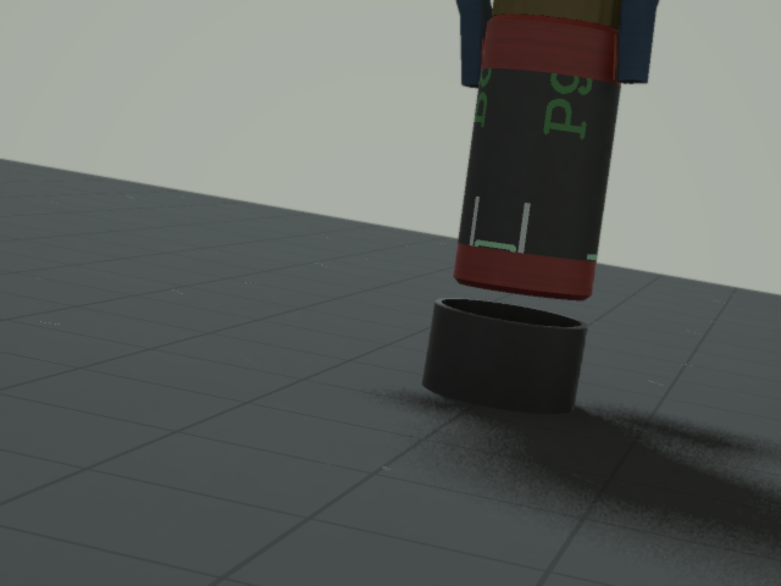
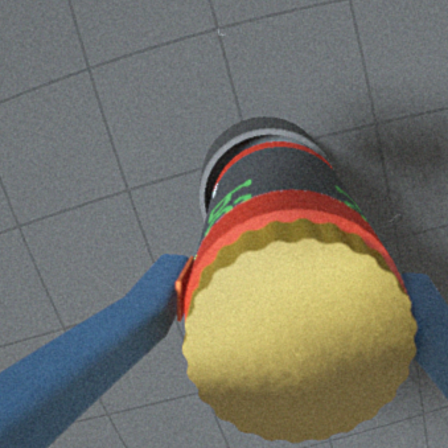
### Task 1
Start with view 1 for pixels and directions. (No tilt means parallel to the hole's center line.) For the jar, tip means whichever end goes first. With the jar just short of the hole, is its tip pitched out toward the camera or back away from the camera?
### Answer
Out toward the camera
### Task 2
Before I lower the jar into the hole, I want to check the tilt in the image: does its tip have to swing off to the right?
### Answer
No
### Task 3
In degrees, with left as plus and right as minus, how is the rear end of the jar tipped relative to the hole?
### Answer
+2°
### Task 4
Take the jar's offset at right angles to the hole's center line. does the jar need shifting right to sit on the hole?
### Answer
no
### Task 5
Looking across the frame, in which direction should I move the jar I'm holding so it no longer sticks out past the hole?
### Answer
To the left.
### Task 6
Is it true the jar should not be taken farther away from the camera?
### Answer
No
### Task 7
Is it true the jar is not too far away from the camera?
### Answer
Yes
